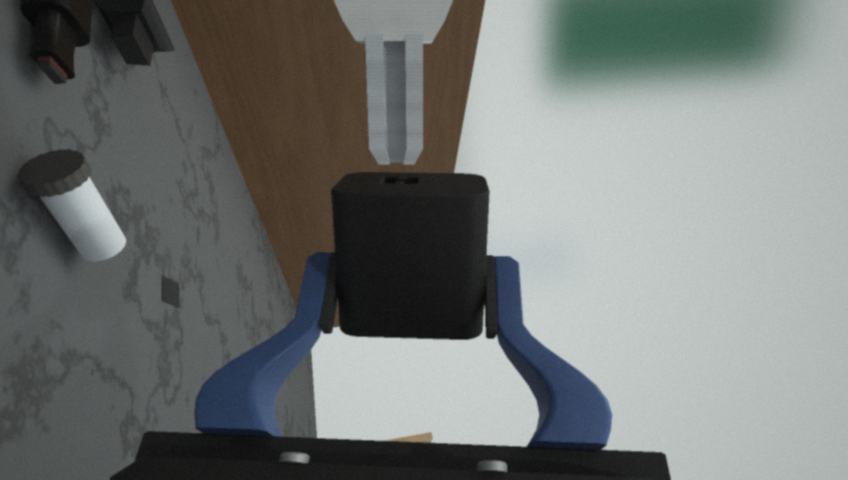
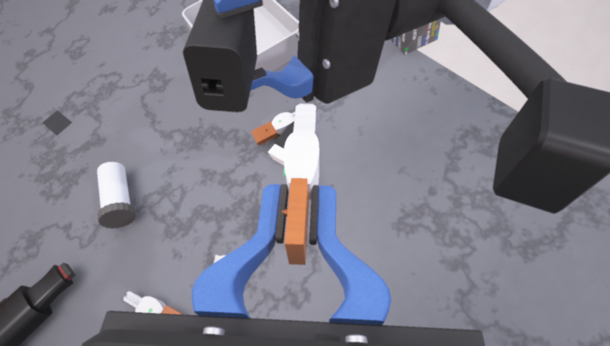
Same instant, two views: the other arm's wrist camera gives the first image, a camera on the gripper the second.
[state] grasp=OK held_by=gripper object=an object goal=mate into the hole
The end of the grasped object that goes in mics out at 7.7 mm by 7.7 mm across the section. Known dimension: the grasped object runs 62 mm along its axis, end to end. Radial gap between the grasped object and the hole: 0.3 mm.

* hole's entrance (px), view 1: [400, 179]
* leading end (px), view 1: [396, 161]
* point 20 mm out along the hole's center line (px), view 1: [399, 93]
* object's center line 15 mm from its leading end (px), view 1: [395, 56]
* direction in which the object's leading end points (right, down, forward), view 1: [0.00, 0.94, 0.33]
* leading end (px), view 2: [306, 108]
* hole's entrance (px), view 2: [212, 87]
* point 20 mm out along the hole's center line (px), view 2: [201, 122]
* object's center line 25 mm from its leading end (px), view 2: [302, 158]
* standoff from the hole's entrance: 11.9 mm
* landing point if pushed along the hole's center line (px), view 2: [308, 88]
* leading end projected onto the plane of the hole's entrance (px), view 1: [398, 234]
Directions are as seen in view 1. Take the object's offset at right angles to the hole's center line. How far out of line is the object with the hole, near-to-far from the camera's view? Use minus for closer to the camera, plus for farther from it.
-41.4 mm
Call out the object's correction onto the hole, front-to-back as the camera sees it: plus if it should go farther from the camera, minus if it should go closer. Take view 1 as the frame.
+41.4 mm
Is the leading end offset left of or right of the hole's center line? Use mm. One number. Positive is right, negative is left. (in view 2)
+39.7
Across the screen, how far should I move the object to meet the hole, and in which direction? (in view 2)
39.7 mm to the left
